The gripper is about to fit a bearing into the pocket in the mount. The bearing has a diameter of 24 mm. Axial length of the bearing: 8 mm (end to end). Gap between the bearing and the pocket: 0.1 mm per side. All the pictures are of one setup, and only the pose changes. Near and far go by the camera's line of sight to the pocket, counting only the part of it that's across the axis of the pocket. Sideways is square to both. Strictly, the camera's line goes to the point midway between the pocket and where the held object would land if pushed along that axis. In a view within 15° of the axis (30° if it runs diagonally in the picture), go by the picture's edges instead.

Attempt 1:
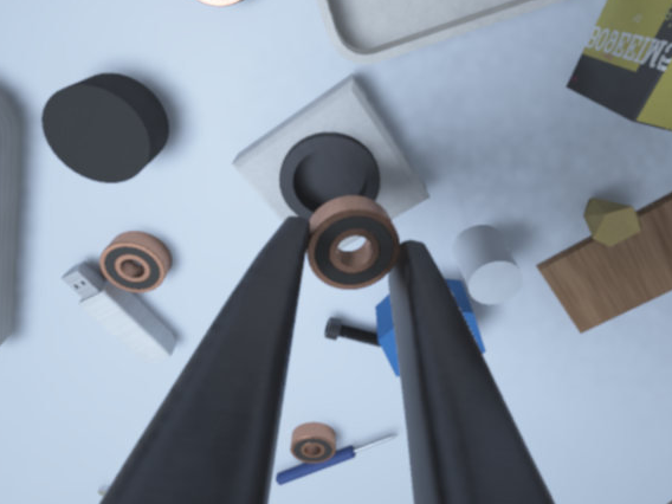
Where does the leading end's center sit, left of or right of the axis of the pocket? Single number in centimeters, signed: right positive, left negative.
0.62

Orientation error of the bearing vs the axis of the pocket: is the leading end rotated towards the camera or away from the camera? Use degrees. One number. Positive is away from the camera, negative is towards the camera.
3

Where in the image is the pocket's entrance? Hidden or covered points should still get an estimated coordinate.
[329, 184]

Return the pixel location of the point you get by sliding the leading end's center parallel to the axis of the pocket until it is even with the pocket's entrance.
[348, 189]

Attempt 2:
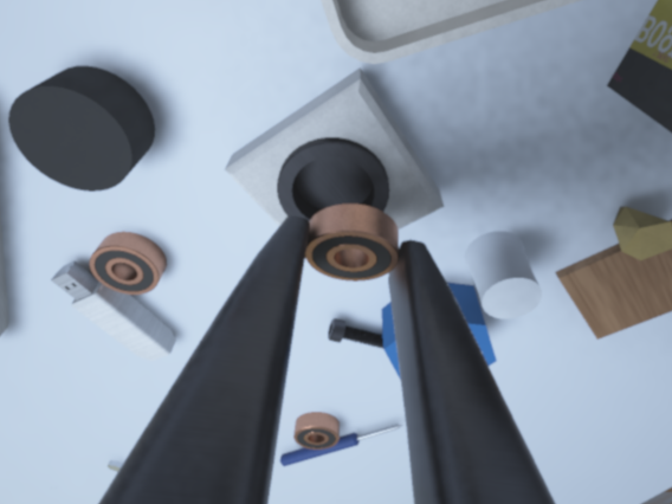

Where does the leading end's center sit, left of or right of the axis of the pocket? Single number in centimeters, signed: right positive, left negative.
0.61

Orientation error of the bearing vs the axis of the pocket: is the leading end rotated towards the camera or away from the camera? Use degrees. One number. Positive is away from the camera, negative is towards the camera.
-17

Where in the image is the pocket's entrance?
[333, 193]

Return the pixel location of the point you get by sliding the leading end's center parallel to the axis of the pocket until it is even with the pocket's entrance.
[353, 199]

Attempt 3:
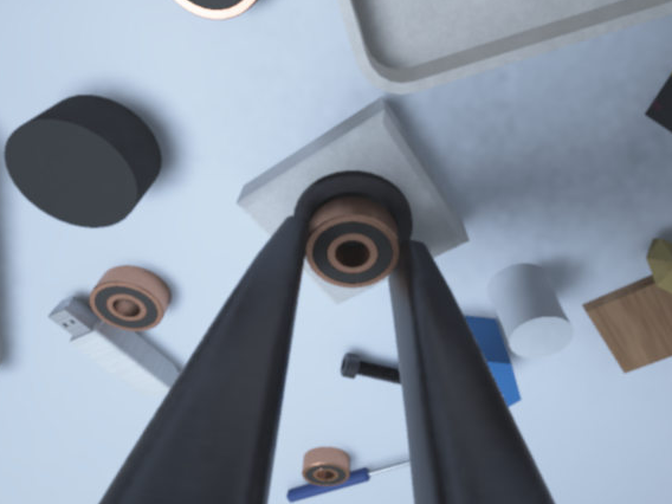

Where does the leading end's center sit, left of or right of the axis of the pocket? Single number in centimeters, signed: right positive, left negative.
0.00

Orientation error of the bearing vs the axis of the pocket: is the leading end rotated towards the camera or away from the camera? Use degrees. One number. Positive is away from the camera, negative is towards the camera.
0

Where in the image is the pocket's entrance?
[352, 229]

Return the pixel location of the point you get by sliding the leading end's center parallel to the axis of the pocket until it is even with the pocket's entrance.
[352, 229]

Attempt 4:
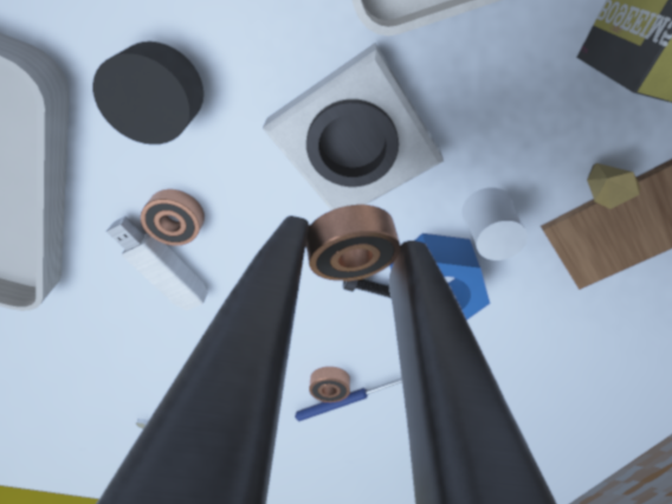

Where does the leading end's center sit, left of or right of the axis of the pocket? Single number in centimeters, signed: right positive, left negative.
-0.05

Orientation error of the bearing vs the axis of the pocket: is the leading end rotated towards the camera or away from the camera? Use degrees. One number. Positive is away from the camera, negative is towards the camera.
-20

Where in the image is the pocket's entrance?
[352, 147]

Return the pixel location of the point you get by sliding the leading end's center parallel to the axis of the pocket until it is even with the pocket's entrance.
[351, 152]

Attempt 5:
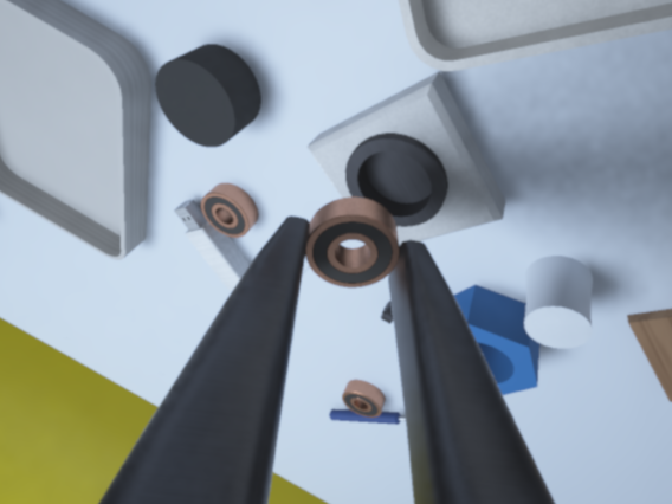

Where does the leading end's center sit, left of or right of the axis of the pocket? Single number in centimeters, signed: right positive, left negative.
-0.32

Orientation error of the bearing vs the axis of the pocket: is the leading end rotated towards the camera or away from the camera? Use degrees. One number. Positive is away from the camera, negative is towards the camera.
12

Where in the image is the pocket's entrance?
[393, 185]

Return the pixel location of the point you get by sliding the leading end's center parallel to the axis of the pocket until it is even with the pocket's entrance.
[384, 181]

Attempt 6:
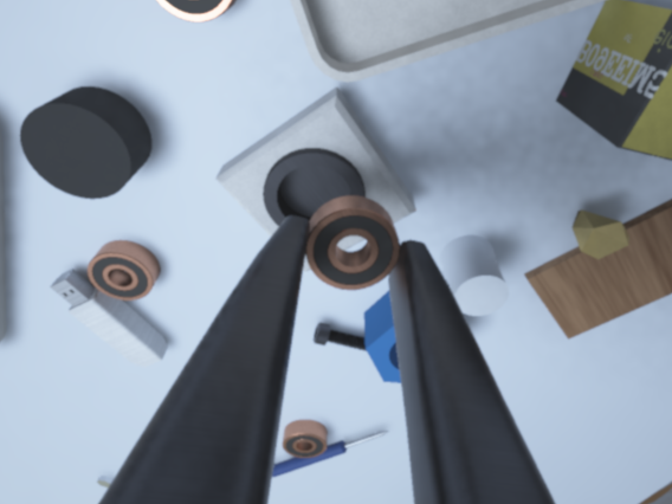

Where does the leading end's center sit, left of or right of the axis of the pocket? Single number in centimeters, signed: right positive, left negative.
1.14

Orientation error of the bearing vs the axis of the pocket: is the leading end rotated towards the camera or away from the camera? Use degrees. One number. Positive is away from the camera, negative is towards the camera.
7

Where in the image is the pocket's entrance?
[314, 199]

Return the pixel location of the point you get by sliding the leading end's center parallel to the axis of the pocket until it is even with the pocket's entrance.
[350, 191]

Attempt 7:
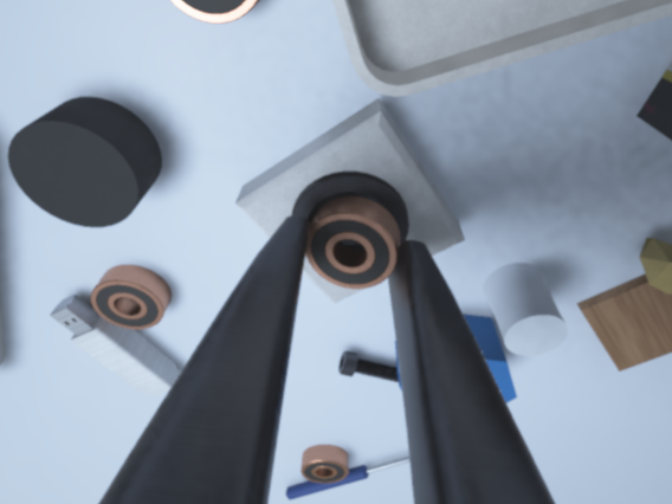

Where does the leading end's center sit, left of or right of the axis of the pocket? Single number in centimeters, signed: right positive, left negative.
0.16

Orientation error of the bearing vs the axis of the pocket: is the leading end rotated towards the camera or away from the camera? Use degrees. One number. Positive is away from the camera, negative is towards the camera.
3

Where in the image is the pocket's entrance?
[349, 228]

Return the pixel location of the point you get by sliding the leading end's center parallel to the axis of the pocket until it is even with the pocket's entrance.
[355, 226]

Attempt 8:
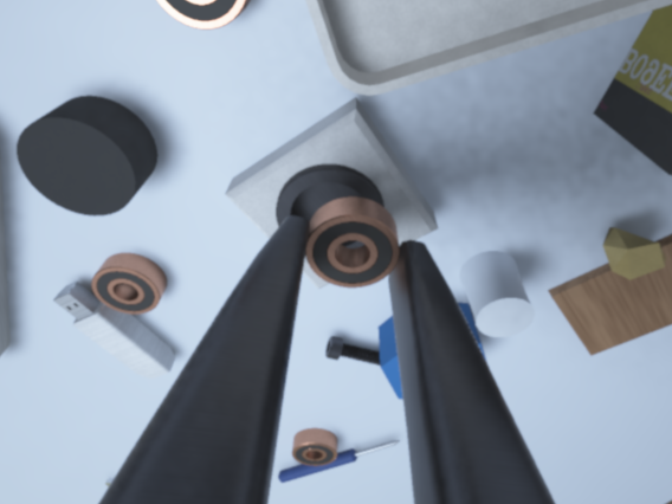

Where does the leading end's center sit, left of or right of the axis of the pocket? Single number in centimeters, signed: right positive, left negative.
0.65

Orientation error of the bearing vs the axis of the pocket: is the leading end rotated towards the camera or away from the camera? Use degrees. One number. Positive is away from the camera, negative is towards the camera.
0

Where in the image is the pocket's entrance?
[330, 217]

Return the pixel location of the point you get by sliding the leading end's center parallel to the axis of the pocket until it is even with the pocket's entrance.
[352, 205]
